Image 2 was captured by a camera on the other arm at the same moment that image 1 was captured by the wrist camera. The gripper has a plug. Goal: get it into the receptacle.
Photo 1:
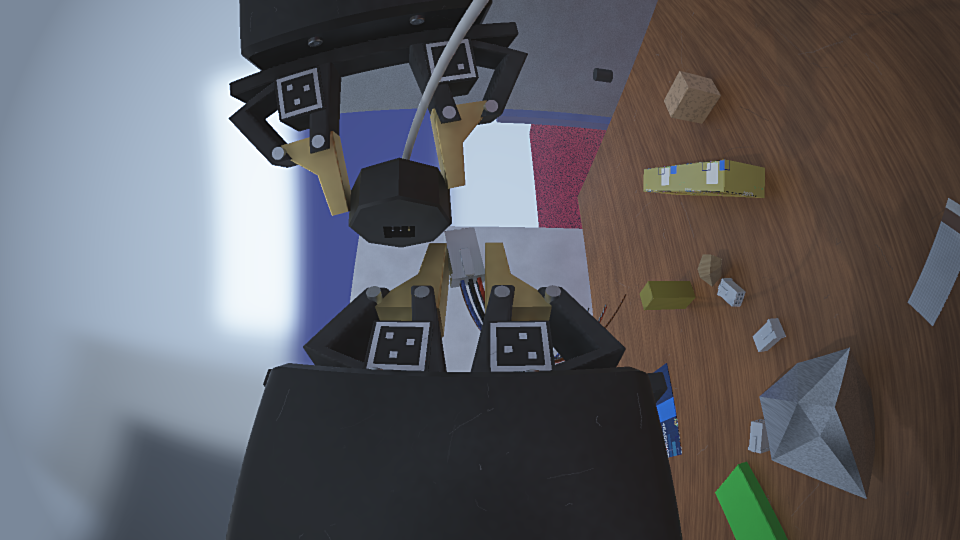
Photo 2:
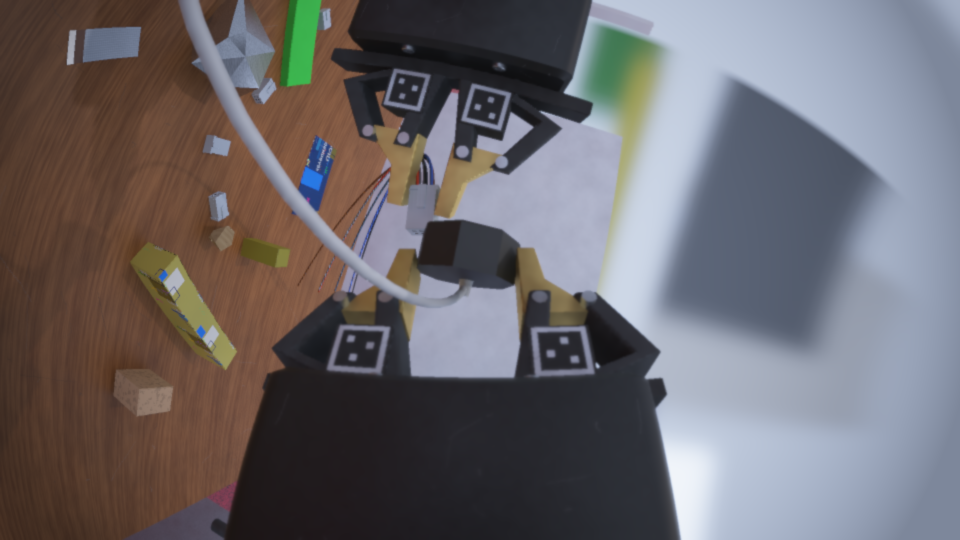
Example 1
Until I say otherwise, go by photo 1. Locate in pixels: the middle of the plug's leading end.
(458, 234)

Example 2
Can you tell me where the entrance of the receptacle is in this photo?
(399, 232)

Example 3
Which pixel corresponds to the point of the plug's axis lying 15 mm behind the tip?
(466, 271)

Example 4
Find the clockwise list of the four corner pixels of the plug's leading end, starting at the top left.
(444, 230), (474, 226), (471, 237), (443, 241)

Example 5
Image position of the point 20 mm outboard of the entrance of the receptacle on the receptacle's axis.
(400, 284)

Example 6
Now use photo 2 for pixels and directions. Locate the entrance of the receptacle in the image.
(473, 239)

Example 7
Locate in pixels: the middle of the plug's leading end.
(421, 232)

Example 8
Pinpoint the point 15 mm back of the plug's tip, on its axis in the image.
(424, 197)

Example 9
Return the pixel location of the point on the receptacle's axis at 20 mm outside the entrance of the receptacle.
(482, 192)

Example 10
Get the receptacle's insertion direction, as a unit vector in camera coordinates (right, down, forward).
[-0.17, 0.97, -0.20]

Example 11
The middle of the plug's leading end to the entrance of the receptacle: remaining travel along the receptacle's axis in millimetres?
0.8 mm

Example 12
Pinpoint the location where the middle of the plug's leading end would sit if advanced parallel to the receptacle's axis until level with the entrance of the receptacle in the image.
(421, 234)

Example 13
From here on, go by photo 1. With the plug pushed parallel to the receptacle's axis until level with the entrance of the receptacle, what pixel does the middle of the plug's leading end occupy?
(458, 232)

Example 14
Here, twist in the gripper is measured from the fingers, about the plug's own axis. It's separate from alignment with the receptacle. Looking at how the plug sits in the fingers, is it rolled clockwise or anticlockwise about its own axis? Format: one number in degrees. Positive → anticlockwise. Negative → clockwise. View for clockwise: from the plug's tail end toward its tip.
-9

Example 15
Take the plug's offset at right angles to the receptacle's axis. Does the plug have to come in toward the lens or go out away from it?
in

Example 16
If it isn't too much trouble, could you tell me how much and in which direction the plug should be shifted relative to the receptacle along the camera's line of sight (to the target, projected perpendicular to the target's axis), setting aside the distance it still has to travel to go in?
2.3 mm toward the camera

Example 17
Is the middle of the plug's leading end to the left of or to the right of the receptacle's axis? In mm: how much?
right, 21.7 mm

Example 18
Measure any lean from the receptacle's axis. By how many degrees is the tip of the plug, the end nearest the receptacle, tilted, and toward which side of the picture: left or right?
7° to the left

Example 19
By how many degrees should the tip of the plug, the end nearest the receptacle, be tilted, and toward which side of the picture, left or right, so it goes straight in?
7° to the right

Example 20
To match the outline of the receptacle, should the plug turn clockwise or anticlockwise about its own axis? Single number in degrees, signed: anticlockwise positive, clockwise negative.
-2
